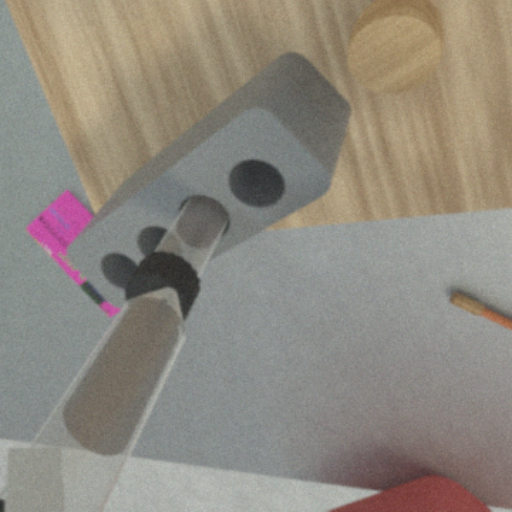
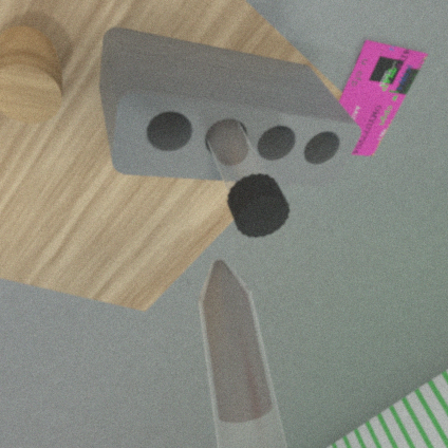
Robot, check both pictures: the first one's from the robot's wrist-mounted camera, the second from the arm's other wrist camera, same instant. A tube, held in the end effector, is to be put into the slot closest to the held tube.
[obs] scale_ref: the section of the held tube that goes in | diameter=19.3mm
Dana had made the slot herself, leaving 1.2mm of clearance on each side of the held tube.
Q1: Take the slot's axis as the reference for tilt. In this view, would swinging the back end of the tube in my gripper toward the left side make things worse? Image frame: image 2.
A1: Yes
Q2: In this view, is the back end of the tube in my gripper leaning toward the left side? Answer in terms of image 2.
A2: Yes
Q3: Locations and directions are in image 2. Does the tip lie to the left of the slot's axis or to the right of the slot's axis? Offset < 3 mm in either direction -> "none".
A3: none
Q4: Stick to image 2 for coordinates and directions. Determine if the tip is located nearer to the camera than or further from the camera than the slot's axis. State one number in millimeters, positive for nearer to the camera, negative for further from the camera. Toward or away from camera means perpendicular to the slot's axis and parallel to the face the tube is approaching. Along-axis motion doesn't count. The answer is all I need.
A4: -8.4
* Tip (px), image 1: [169, 294]
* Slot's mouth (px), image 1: [255, 184]
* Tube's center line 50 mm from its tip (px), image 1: [109, 400]
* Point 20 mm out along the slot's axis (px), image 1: [243, 209]
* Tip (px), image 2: [218, 261]
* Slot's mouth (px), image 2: [170, 133]
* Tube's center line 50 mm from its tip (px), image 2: [240, 383]
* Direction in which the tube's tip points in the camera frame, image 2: [-0.20, -0.75, 0.63]
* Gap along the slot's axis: 78.1 mm
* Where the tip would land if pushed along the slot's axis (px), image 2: [178, 145]
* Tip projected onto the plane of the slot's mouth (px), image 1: [233, 179]
